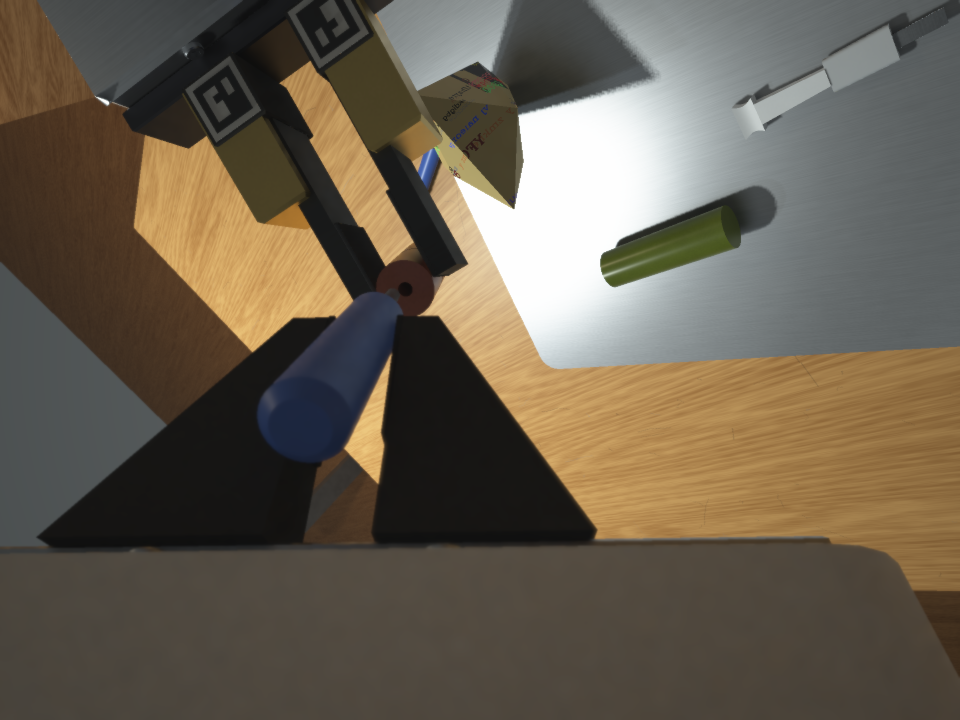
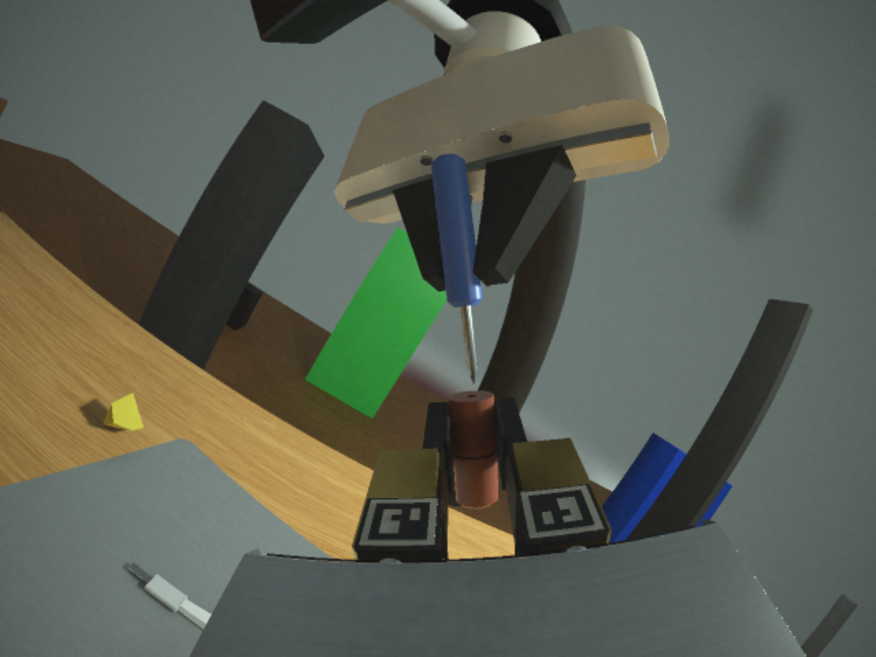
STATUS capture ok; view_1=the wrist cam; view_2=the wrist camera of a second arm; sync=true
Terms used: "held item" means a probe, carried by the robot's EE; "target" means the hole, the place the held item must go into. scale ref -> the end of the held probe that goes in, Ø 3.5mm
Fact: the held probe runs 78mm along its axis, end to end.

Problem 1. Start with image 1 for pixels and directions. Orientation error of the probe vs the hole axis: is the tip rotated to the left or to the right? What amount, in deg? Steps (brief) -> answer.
Tip at (395, 290)
50 mm back along its center line: (352, 353)
If it were straight, that would be at (341, 356)
The difference has a component of 11.3 px to the right
At about 5.89 px/mm, that's 11.3 / 5.89 = 1.9 mm
Its rear end leans asin(1.9 / 50) = 2° that way, so its tip points to the left
So: 2° left

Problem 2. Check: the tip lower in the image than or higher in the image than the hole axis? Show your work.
Tip at (395, 290), hole at (405, 289)
Gap along the axis ≈ 4.4 mm
Pushed straight in, it lands at (398, 287)
Its miss has a component of 2.3 px toward the top of the picture
Scale that way ≈ 3.73 px/mm
Offset = 2.3 / 3.73 = 0.6 mm
So: Higher

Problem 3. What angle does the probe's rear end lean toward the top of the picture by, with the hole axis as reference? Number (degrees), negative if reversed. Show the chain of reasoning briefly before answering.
Tip at (395, 290)
50 mm back along its center line: (352, 353)
If it were straight, that would be at (341, 356)
The difference has a component of 3.2 px toward the top of the picture
At about 5.63 px/mm, that's 3.2 / 5.63 = 0.6 mm
Its rear end leans asin(0.6 / 50) = 1° that way, so its tip points toward the bottom of the picture
So: 1

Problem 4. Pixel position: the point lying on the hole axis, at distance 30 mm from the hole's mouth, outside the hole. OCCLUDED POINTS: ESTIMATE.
(381, 320)

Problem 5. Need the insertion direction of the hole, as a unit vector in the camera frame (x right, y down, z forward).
[0.04, -0.34, 0.94]

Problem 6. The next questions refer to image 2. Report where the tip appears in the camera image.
(473, 384)

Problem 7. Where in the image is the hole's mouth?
(471, 395)

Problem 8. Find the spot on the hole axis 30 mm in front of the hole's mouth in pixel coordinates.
(465, 308)

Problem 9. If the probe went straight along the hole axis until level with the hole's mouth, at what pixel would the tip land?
(474, 396)
